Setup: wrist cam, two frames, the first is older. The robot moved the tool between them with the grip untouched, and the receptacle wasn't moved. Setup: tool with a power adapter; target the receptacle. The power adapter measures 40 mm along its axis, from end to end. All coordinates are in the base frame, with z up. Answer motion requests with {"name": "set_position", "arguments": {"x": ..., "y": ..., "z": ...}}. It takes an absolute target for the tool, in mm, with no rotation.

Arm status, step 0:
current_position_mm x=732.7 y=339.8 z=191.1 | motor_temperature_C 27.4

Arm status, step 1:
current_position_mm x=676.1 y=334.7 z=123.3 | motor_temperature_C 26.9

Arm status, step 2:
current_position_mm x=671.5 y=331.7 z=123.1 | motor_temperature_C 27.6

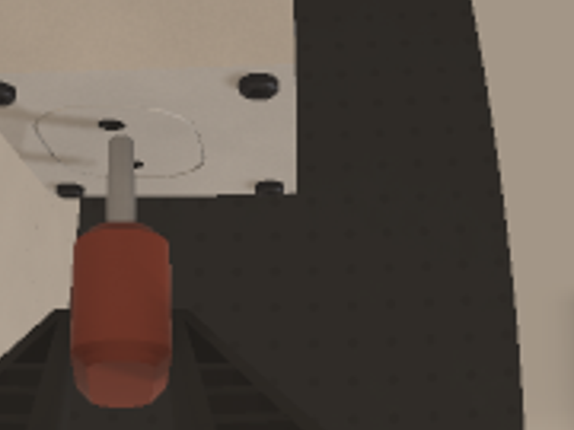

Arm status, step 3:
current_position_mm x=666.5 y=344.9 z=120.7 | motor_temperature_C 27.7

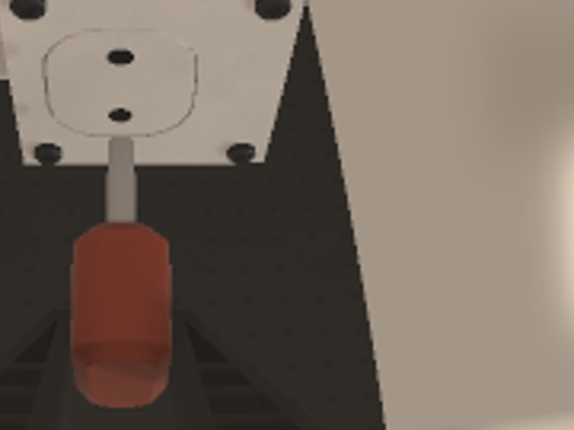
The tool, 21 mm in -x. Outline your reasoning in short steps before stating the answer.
Now at x=666.5 y=344.9 z=120.7
Move by x=-21.0 y=0.0 z=0.0
x: 666.5 - 21.0 = 645.5
y: 344.9 + 0.0 = 344.9
z: 120.7 + 0.0 = 120.7
=> {"name": "set_position", "arguments": {"x": 645.5, "y": 344.9, "z": 120.7}}
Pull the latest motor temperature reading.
27.7 C
